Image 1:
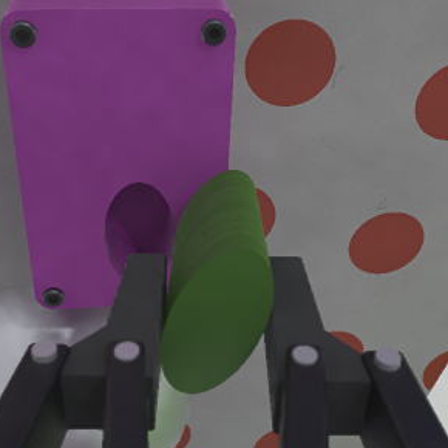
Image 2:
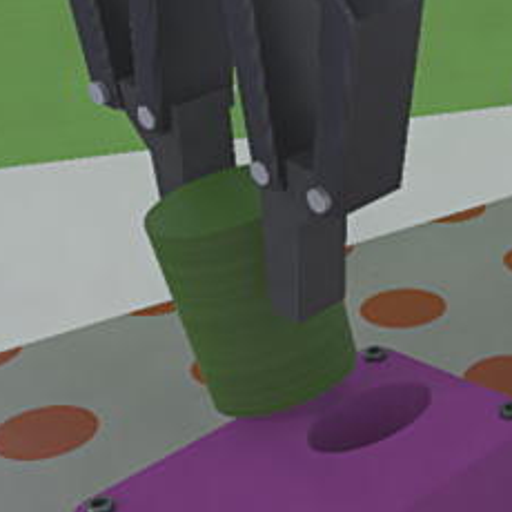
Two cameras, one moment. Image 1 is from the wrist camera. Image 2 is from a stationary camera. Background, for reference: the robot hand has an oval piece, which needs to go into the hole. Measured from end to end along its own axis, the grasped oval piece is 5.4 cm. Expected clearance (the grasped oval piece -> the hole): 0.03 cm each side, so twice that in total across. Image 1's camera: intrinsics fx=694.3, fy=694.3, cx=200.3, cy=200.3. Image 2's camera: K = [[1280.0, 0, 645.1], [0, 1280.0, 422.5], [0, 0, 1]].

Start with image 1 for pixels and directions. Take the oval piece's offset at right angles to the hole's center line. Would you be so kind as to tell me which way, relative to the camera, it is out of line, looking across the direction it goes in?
Toward the camera
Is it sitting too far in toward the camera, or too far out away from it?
Too far in toward the camera
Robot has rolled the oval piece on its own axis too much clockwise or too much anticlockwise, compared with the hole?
clockwise
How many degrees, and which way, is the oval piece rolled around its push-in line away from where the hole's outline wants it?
24° clockwise.
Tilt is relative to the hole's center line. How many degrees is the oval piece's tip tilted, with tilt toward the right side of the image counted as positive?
6°
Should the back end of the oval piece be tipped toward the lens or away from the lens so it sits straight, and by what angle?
Away from the lens, 15°
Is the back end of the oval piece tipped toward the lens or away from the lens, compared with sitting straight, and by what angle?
Toward the lens, 15°
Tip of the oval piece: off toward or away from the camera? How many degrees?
Away, 15°
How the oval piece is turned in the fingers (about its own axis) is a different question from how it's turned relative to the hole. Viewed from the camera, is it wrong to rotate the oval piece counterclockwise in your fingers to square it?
No
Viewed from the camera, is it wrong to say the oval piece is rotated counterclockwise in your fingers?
Yes
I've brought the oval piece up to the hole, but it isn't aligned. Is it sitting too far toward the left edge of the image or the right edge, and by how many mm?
The right edge, 21 mm
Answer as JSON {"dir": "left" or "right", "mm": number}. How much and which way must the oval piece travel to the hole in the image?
{"dir": "left", "mm": 21}
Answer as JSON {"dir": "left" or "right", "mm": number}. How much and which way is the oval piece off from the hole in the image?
{"dir": "right", "mm": 21}
